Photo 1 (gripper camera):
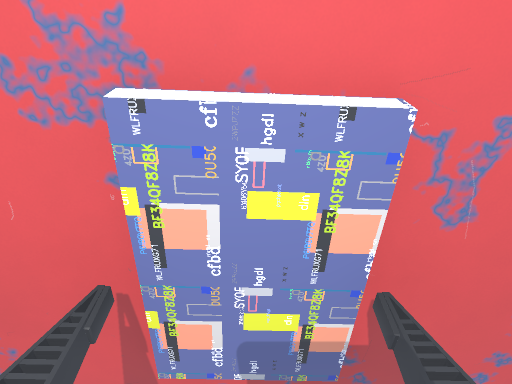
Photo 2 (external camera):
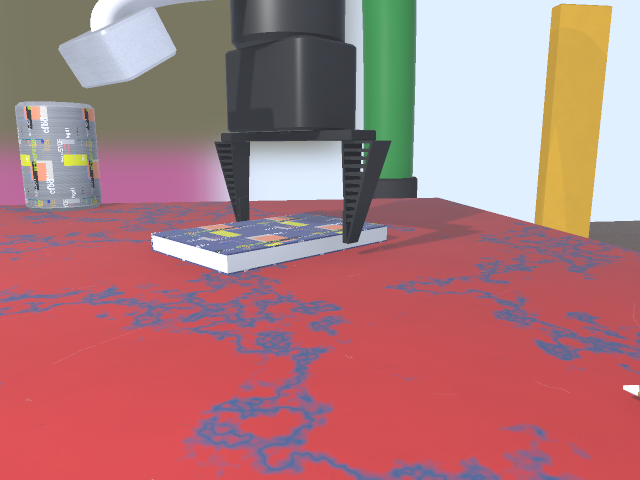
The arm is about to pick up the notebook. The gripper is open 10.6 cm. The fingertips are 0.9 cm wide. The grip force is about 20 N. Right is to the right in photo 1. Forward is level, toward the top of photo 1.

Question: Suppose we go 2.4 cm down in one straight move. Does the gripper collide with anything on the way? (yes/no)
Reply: yes
